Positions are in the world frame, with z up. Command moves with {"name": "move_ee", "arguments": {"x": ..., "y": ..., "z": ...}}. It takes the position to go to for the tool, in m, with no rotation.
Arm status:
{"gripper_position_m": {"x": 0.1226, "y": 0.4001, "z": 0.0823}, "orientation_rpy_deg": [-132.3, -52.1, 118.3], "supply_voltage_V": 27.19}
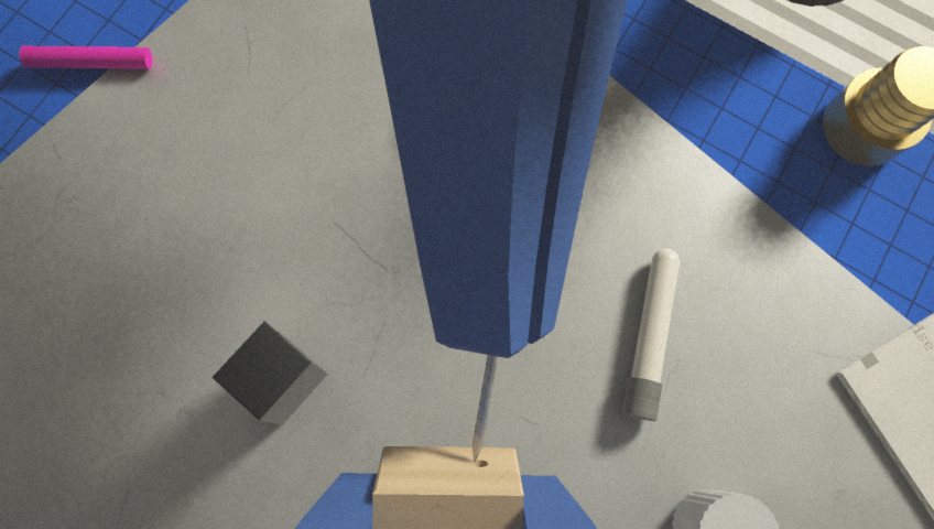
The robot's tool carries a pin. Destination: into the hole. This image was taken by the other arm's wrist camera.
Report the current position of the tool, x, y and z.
{"x": 0.1226, "y": 0.4001, "z": 0.0823}
